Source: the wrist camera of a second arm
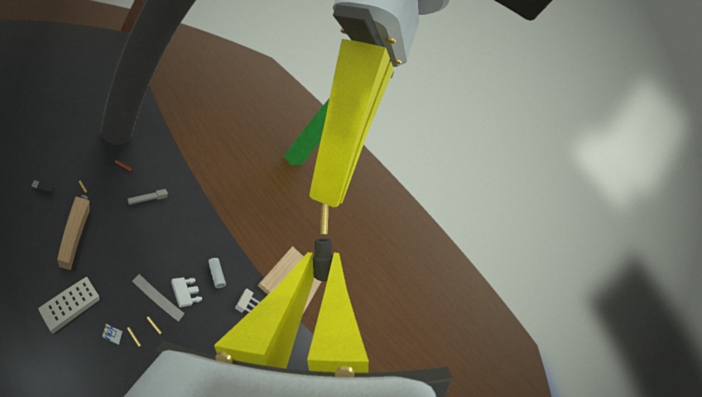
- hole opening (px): (322, 240)
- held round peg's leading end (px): (323, 234)
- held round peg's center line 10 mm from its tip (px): (324, 217)
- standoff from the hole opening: 2.6 mm
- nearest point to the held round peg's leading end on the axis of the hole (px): (322, 235)
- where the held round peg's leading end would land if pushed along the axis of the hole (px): (323, 238)

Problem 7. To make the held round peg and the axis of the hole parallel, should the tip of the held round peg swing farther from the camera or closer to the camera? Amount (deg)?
Can't tell exactly from this view: somewhere between 12° closer and 19° farther. A closer look or another angle would help.
